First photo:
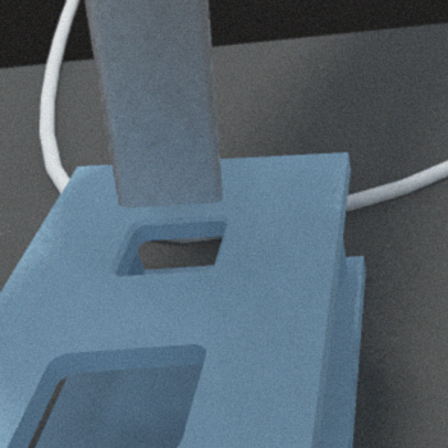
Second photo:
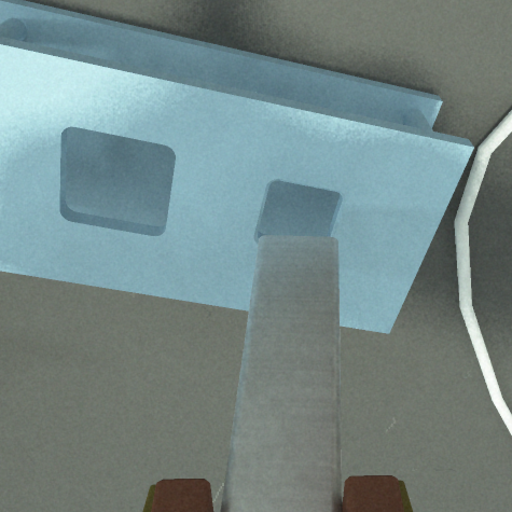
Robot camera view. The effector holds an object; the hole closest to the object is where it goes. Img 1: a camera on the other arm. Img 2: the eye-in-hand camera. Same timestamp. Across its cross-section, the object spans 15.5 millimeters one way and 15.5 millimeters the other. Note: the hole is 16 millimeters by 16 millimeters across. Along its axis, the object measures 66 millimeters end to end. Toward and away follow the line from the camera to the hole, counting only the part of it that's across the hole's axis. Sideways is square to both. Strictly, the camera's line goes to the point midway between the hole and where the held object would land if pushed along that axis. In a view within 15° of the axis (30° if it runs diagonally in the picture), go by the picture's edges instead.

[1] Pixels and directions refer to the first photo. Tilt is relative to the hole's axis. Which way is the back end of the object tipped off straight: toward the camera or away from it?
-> The back end is tipped toward the camera.
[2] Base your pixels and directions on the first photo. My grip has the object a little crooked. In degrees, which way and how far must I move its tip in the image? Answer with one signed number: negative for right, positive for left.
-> -7.6°
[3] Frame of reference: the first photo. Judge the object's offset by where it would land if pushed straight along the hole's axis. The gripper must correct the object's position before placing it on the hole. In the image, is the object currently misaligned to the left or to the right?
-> To the right
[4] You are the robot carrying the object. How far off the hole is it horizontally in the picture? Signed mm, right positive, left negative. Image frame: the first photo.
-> +2.6 mm
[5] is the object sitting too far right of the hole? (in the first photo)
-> yes
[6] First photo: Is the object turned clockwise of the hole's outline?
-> No.
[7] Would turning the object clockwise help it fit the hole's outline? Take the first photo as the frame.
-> Yes.
